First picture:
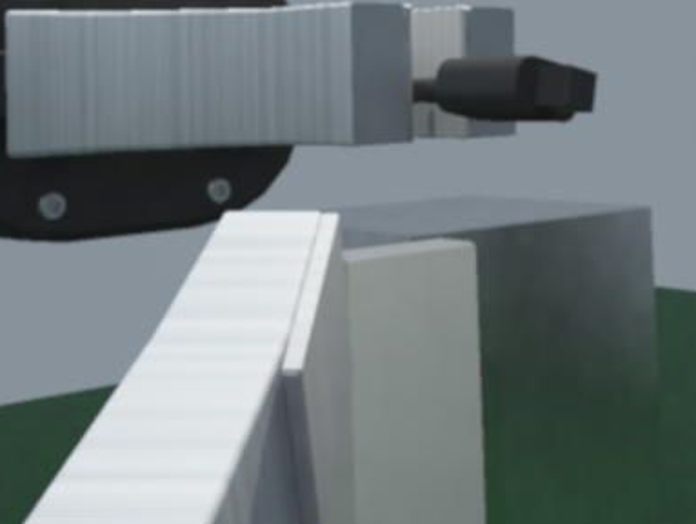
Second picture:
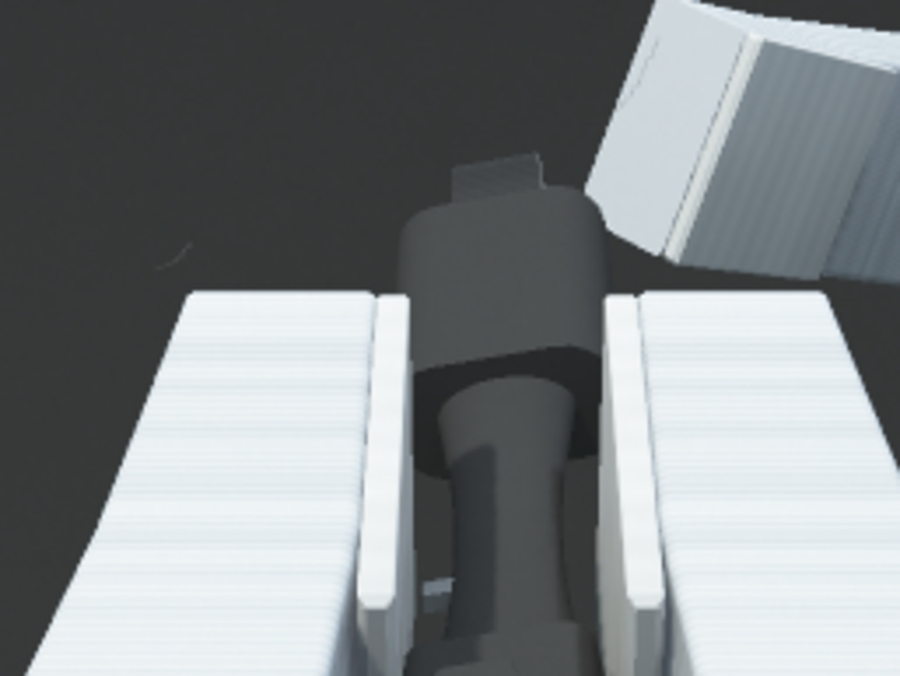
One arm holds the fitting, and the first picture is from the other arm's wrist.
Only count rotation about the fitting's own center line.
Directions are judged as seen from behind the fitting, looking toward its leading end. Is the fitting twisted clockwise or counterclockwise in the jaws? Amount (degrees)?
12° counterclockwise
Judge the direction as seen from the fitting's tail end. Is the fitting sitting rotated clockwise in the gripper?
No
